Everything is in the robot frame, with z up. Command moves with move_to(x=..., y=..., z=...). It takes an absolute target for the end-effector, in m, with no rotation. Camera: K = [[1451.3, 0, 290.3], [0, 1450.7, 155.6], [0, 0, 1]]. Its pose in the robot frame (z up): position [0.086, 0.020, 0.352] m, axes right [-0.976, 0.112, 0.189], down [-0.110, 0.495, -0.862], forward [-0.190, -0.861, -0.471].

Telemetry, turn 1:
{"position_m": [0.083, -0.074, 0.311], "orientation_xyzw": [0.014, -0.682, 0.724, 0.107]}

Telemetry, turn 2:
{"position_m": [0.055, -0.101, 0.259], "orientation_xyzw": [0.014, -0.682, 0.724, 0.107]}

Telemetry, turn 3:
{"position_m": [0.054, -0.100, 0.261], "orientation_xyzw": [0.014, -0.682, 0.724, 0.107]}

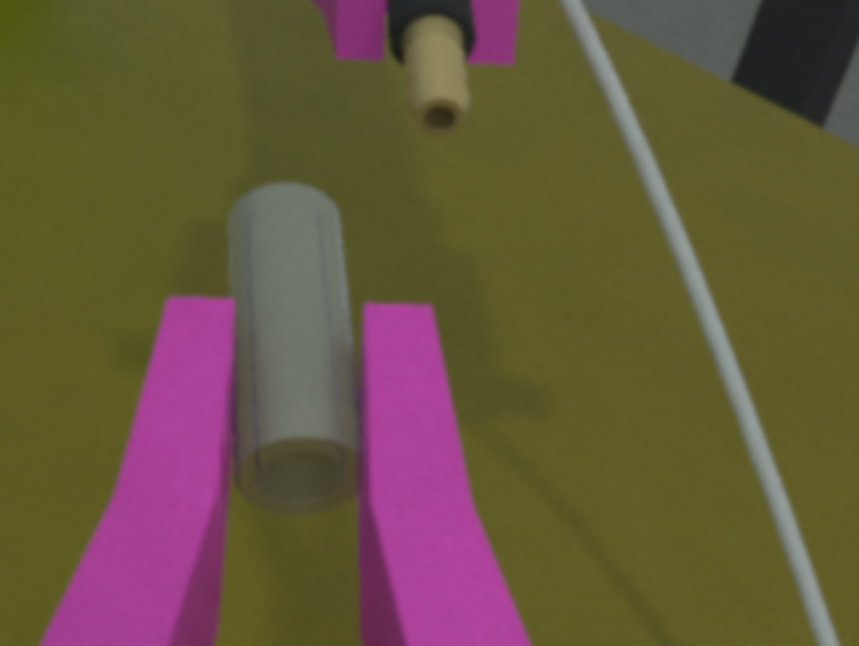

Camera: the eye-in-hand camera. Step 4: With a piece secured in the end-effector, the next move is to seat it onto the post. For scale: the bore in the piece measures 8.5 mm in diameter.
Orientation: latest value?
[0.014, -0.682, 0.724, 0.107]
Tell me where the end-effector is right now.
[0.054, -0.100, 0.261]
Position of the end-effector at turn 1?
[0.083, -0.074, 0.311]
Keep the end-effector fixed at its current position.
move_to(x=0.054, y=-0.100, z=0.261)
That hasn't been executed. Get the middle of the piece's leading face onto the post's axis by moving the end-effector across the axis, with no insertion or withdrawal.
move_to(x=0.035, y=-0.097, z=0.264)
